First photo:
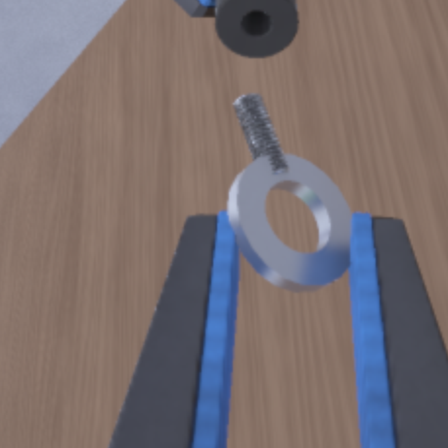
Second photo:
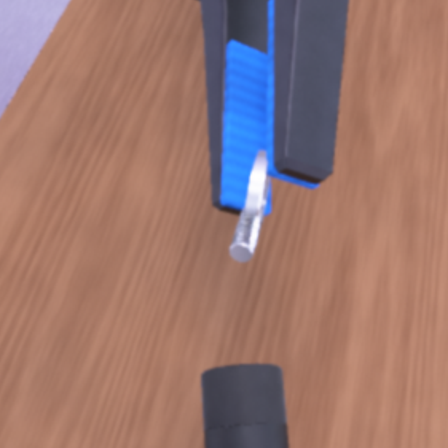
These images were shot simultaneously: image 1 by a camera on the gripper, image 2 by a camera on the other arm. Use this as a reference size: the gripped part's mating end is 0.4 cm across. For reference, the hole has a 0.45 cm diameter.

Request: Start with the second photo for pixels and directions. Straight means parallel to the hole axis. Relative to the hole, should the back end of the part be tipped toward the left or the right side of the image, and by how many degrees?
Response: Toward the left side, 14 degrees

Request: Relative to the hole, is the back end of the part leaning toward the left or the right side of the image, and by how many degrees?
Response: Toward the right side, 14 degrees

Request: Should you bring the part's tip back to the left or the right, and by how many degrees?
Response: The right, 14°

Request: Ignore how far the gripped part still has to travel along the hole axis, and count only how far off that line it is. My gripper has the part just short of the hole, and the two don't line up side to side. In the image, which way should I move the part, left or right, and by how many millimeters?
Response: Left, 1 mm

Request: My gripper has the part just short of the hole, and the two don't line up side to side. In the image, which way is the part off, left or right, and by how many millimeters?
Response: Right, 1 mm

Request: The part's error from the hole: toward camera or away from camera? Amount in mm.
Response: Toward camera, 1 mm.

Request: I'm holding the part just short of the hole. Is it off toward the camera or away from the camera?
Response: It's off toward the camera.

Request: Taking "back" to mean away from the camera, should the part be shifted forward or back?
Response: back

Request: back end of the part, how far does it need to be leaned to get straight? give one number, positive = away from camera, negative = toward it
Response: -32°
